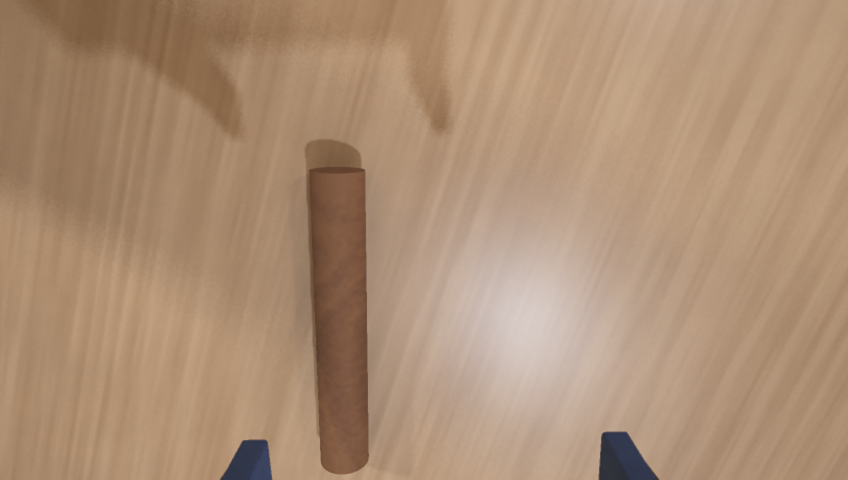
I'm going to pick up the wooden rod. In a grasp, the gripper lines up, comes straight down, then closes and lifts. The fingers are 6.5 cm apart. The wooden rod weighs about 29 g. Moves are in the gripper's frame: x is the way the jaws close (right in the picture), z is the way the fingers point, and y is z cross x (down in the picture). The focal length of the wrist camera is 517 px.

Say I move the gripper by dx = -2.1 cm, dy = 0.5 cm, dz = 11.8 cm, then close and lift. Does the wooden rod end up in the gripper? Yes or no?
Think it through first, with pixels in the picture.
Open fingertips: [302, 294] and [456, 290]
Their height above the table: 0.8 cm
Way in: clear.
The fingers overlap it by 1.4 cm from their tips.
Width at the pads: 2.3 cm
Once gripped, the pads press on it about 5° from head-on.
Weight: about 29 g
Center of mass: [341, 324], 1.3 cm horizontally from the middle of where it's gripped
The pads can hold that.
Answer: Yes

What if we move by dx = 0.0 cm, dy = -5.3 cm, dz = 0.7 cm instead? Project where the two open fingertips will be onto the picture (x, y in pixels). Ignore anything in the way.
[251, 205] and [601, 195]
